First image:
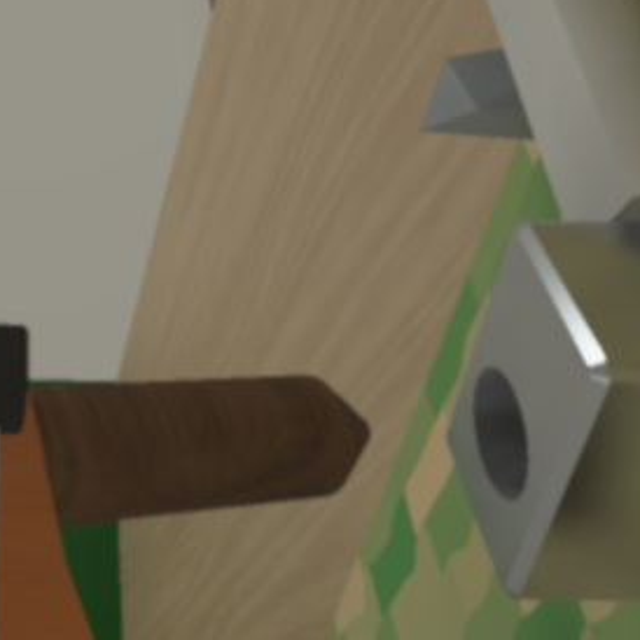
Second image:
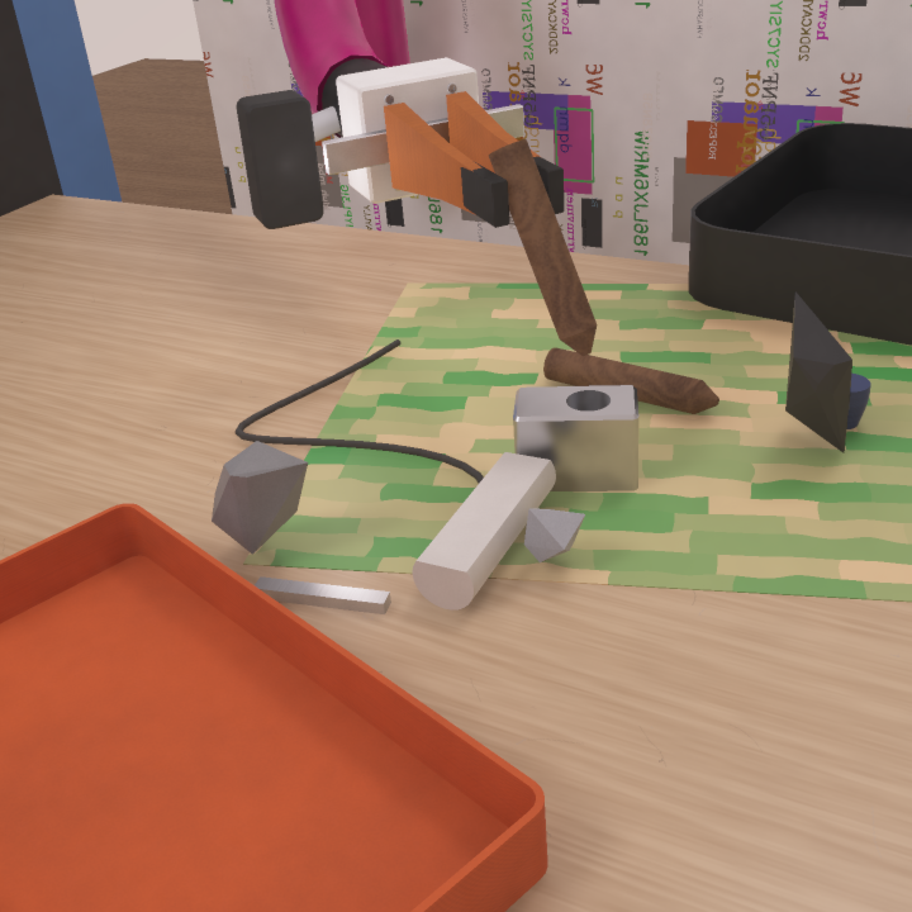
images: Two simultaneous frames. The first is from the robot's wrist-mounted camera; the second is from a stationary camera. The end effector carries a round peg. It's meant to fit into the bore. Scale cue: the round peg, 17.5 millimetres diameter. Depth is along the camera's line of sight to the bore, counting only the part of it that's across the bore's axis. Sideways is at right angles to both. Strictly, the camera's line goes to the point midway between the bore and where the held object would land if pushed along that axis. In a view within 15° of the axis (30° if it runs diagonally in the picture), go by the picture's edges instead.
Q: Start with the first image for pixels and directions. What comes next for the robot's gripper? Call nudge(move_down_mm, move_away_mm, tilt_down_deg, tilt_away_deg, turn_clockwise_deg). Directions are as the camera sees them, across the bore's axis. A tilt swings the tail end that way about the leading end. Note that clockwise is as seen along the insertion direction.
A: nudge(-0.2, 0.5, -4, 28, 0)
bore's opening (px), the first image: (499, 432)
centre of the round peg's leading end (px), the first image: (361, 430)
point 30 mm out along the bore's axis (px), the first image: (313, 428)
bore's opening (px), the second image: (588, 400)
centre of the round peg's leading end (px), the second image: (586, 354)
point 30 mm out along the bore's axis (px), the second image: (587, 339)
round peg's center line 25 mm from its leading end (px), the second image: (566, 300)
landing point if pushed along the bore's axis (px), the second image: (587, 400)
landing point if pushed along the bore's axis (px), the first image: (500, 433)
